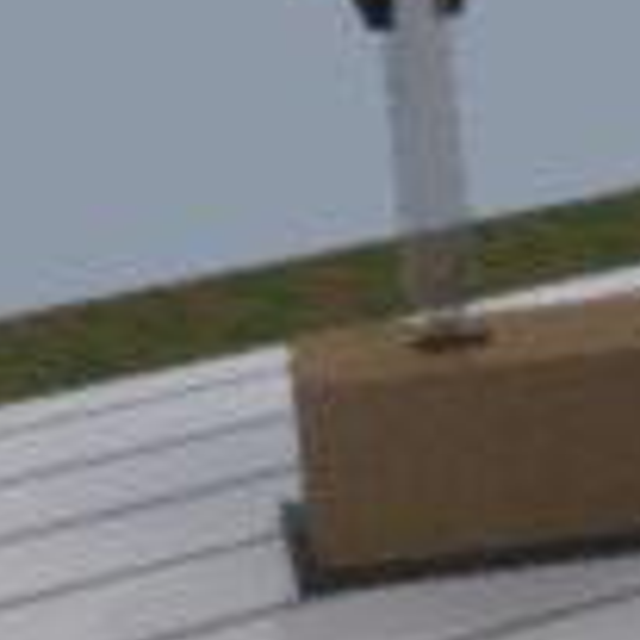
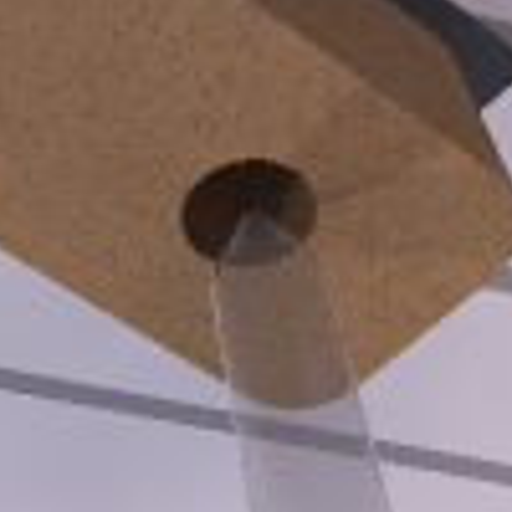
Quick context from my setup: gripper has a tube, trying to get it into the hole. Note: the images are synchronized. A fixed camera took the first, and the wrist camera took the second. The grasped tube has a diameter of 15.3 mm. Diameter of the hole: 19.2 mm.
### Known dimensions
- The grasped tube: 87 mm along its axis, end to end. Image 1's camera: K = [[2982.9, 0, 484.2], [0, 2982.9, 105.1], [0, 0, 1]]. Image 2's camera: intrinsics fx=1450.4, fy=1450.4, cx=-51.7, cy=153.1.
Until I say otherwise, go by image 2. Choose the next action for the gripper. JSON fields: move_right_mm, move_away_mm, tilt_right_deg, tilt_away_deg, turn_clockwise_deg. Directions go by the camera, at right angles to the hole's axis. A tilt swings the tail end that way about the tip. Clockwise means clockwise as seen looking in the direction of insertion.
{"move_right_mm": -0.6, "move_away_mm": -1.2, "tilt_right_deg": 0, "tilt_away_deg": 0, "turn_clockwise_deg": 0}

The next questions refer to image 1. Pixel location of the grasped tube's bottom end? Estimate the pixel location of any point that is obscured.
x=445, y=341

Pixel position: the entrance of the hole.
x=451, y=341

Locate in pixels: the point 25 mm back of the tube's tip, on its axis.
x=435, y=231

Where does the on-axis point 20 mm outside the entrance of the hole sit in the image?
x=443, y=253

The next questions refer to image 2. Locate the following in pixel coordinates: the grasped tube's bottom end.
x=254, y=221

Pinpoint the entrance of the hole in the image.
x=248, y=214

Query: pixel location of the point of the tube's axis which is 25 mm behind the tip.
x=281, y=340

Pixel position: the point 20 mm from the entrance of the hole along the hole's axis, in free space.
x=268, y=307

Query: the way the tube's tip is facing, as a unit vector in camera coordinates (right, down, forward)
[0.04, -0.57, 0.82]

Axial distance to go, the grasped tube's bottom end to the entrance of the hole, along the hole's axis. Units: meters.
0.0002 m

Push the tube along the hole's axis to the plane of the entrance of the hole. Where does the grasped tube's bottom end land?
x=254, y=220

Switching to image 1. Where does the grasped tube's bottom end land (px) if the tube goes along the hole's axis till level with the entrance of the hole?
x=445, y=342

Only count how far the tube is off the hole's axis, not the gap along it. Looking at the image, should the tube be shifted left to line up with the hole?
No

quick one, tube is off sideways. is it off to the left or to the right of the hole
to the left
